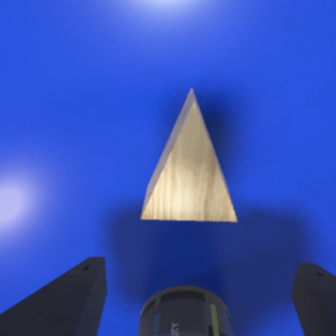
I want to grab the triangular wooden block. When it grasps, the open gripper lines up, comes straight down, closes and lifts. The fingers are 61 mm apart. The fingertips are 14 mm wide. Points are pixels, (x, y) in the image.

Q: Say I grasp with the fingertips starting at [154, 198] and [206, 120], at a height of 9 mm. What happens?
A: A finger hits the triangular wooden block on the way in.
